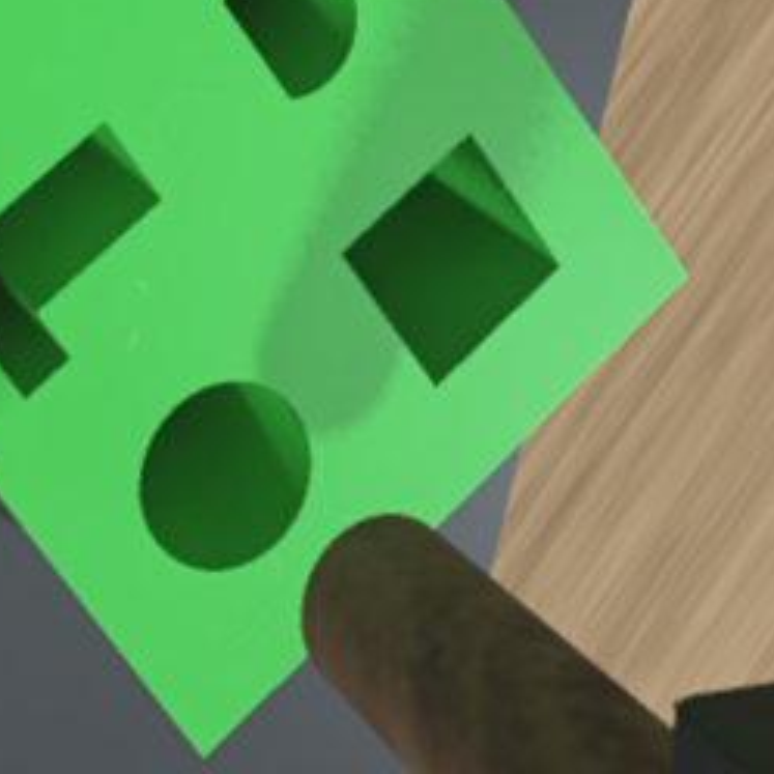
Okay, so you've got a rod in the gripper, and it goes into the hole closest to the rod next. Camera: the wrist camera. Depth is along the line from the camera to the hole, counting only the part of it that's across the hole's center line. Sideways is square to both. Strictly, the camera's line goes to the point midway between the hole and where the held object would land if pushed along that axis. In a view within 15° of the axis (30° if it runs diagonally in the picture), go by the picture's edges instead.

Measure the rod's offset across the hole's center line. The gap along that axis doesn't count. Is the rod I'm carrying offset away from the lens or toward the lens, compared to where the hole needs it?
It's offset away from the lens.
